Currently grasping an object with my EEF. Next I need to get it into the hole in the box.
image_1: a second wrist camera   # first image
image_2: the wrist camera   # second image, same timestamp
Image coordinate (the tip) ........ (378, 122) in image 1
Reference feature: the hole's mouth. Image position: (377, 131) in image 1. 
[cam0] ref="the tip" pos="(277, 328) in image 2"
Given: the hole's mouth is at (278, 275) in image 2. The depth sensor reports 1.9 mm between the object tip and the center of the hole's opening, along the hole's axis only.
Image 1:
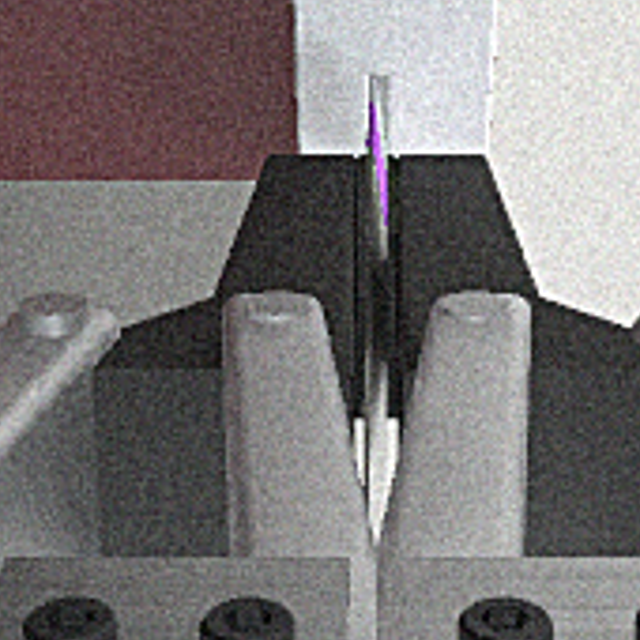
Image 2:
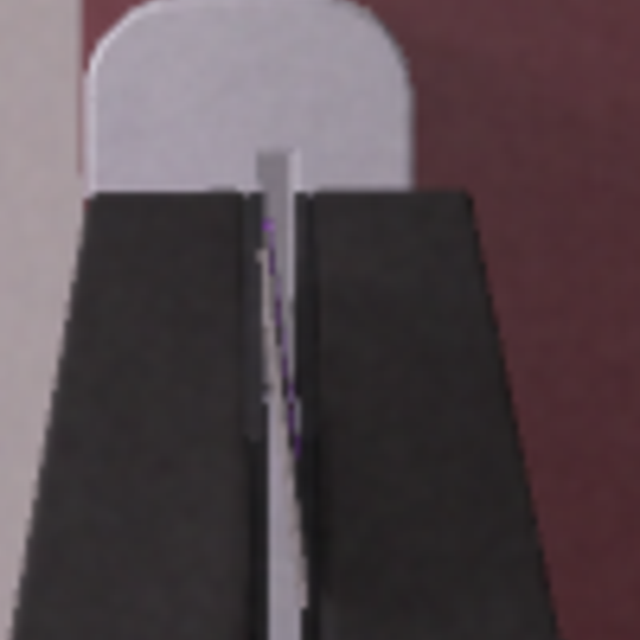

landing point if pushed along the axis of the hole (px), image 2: (277, 324)
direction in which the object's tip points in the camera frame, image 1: [0.01, -0.73, 0.68]

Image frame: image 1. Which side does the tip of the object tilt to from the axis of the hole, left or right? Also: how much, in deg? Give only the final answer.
0°

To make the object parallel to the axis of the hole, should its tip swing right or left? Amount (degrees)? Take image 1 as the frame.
0°

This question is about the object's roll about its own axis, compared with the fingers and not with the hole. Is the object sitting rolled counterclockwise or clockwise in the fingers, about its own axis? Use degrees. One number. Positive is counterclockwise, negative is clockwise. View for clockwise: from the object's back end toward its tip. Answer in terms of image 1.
+6
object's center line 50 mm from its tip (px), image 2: (284, 450)
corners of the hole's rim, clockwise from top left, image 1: (368, 77), (386, 77), (385, 182), (369, 182)
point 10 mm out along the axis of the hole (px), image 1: (377, 201)
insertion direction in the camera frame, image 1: [0.00, -0.71, 0.70]
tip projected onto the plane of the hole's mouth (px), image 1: (378, 109)
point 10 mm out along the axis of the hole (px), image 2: (278, 297)

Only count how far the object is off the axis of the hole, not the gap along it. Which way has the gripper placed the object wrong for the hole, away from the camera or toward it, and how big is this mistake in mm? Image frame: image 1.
Toward the camera, 2.9 mm.

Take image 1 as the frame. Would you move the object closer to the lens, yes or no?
No

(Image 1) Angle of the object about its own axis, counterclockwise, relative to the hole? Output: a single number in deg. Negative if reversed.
+6

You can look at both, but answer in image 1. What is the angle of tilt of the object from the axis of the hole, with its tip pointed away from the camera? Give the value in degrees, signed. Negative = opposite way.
-2

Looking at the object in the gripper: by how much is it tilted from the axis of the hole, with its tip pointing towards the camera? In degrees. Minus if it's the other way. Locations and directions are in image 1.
+2
